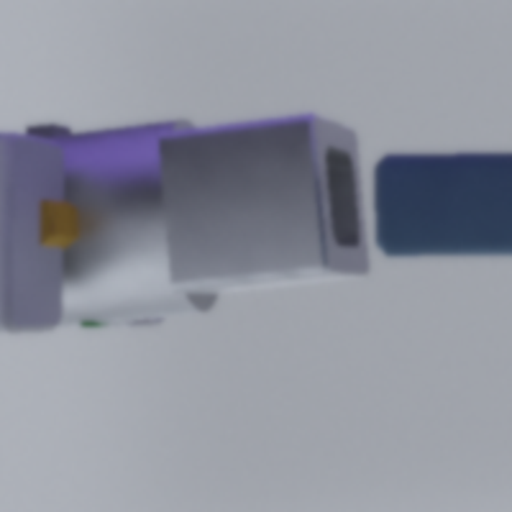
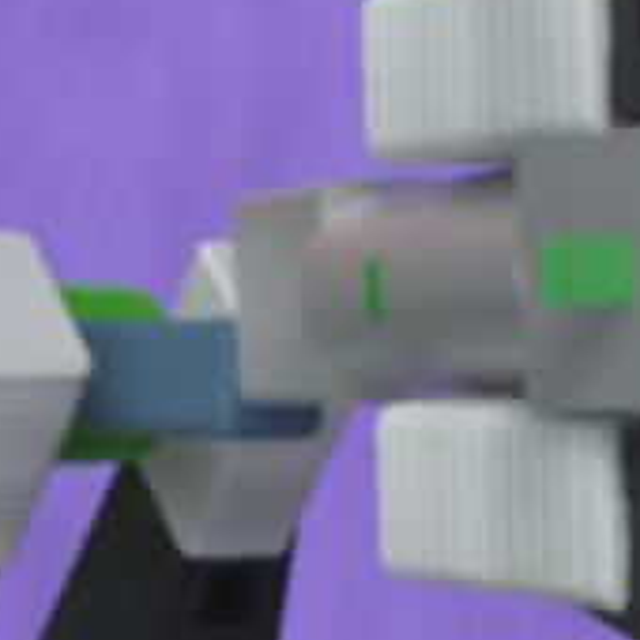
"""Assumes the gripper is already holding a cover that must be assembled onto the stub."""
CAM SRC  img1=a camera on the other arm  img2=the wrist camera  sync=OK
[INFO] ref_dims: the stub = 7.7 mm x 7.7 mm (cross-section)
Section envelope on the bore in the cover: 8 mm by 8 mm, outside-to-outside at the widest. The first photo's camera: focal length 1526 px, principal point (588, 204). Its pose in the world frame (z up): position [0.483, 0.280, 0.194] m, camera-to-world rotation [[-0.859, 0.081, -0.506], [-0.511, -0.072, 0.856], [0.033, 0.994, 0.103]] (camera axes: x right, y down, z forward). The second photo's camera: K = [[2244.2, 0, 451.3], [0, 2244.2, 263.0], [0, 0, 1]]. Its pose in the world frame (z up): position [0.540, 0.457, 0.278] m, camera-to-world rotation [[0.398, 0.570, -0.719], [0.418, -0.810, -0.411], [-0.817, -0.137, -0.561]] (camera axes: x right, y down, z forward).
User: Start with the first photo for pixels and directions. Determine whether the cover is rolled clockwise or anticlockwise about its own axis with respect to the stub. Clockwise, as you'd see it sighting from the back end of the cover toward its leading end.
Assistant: Anticlockwise
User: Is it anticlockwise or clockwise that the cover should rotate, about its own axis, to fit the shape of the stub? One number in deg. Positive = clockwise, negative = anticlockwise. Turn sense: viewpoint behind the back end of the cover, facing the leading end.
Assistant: 3
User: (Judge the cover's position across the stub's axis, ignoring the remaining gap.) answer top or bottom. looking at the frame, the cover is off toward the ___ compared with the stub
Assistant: top
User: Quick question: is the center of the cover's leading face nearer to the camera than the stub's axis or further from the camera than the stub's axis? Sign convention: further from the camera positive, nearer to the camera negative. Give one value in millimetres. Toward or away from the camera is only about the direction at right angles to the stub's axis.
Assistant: 5
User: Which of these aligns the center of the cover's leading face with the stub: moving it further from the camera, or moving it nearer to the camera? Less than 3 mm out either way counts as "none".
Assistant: Nearer
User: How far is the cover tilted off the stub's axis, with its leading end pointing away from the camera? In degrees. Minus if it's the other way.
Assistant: -1
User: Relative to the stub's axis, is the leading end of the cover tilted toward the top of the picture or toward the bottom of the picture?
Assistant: Up
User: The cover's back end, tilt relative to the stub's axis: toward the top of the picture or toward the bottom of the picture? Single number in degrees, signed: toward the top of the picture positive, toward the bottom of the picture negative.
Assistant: -6
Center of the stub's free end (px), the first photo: (384, 205)
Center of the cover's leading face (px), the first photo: (343, 197)
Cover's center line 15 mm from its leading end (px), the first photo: (165, 218)
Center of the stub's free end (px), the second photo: (277, 380)
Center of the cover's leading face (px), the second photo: (326, 296)
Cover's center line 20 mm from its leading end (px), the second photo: (489, 285)
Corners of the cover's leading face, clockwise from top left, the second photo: (228, 196), (411, 193), (420, 393), (237, 404)
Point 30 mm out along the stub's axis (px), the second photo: (570, 388)
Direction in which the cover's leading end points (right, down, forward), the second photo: [-0.49, 0.04, 0.87]
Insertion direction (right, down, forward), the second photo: [-0.58, 0.03, 0.82]
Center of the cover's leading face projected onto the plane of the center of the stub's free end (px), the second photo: (288, 297)
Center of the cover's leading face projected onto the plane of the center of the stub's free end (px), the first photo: (399, 196)
